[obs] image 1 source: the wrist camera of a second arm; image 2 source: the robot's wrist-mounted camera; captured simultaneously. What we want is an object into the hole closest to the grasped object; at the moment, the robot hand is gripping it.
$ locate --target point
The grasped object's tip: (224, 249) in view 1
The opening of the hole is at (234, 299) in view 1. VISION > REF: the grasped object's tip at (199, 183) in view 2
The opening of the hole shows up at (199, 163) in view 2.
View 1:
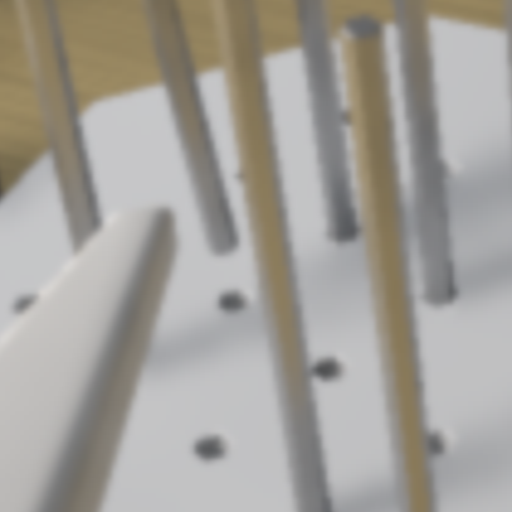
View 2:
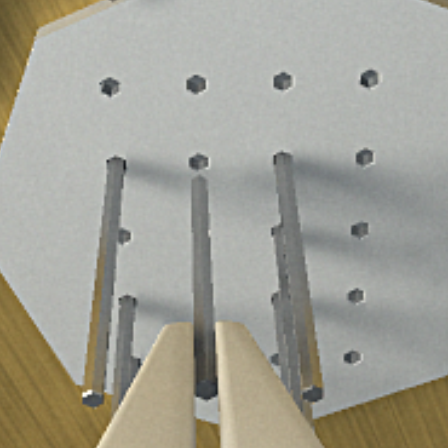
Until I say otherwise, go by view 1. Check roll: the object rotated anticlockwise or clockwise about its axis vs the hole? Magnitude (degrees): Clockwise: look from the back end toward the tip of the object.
Hard to tell from this view: probably between 12 deg clockwise and 23 deg anticlockwise. I'd look again from closer, or from another side.
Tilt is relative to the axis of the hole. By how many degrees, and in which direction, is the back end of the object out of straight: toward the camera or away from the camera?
8°, away from the camera
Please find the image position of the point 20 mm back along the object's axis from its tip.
(186, 103)
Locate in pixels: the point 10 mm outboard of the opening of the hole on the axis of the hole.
(223, 236)
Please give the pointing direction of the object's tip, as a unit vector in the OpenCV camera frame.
[0.14, 0.86, 0.49]
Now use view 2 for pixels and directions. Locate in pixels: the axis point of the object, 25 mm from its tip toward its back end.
(200, 235)
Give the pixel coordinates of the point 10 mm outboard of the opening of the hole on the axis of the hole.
(199, 188)
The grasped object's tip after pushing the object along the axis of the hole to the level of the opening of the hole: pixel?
(198, 162)
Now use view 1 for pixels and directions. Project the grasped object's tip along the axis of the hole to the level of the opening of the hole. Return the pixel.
(233, 300)
